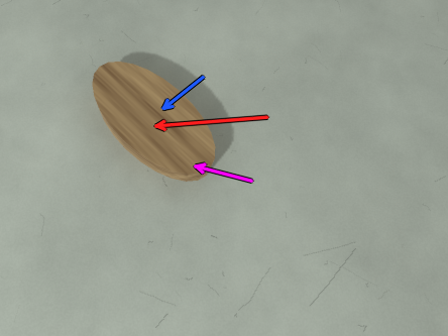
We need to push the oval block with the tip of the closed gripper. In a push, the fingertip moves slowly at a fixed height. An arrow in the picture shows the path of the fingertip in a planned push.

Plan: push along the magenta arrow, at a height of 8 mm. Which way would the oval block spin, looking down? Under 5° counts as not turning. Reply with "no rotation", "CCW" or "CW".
CW
